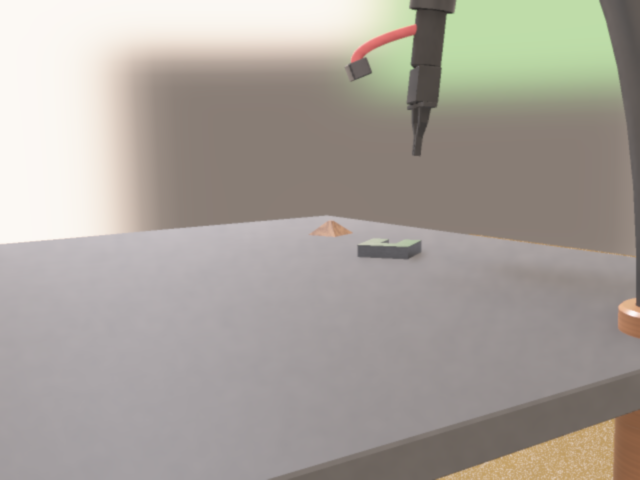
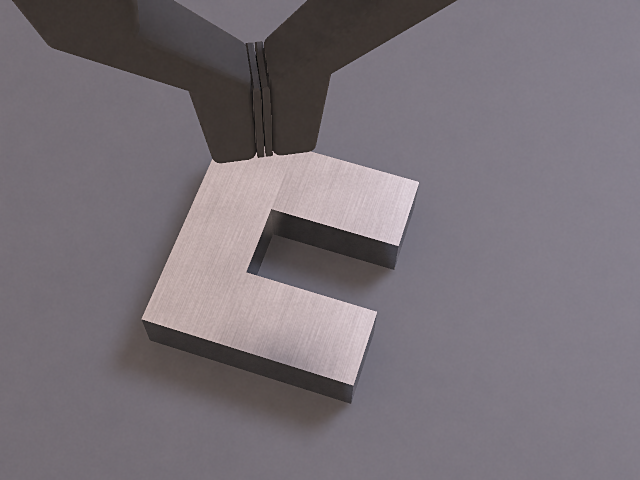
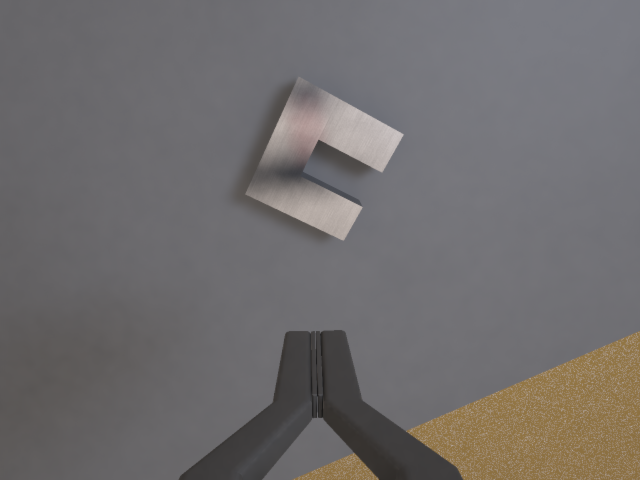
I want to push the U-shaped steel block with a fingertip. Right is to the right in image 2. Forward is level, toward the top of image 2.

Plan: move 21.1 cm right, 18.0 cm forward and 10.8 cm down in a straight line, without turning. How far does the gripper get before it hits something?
All the way
